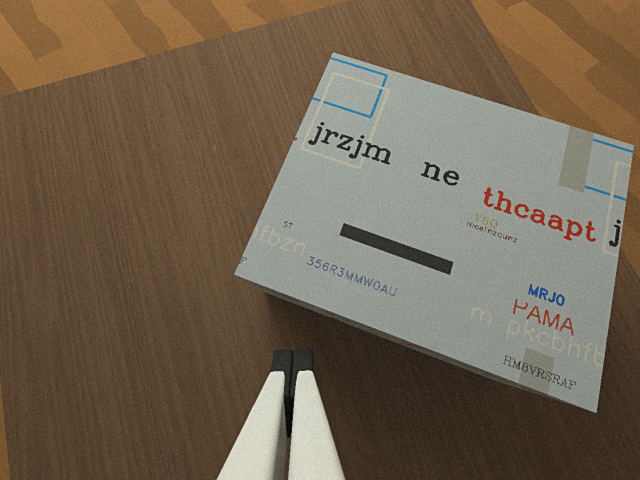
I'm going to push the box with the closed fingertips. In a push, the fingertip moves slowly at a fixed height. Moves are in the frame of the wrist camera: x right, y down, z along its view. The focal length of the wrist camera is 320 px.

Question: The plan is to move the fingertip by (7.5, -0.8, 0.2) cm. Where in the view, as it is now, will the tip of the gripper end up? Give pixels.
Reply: (481, 345)

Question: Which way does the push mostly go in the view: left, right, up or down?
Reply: right

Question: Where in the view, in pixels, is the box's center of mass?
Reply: (419, 230)

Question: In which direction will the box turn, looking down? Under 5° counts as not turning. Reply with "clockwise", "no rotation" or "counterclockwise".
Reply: counterclockwise

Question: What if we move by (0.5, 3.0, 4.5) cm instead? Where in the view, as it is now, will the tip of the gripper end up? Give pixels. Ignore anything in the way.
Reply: (310, 390)

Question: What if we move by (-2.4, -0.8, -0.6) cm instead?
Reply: (230, 353)
